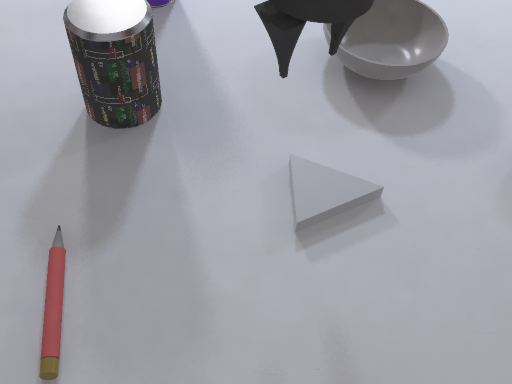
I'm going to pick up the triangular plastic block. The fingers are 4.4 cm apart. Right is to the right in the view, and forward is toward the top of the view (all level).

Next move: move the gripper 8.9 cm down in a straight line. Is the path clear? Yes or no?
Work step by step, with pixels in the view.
Path of the gripper's tip: (308, 64) to (296, 144)
Height above the table: 12.0 cm to 3.1 cm
Nothing is in the way.
Answer: Yes
